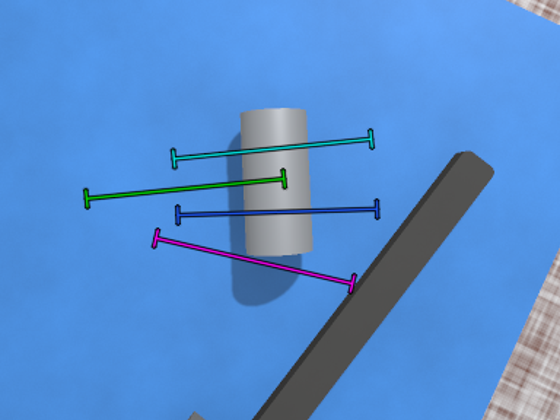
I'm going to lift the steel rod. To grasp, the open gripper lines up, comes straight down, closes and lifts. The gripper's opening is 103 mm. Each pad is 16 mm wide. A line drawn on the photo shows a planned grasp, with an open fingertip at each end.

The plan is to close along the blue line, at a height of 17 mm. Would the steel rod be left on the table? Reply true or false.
false
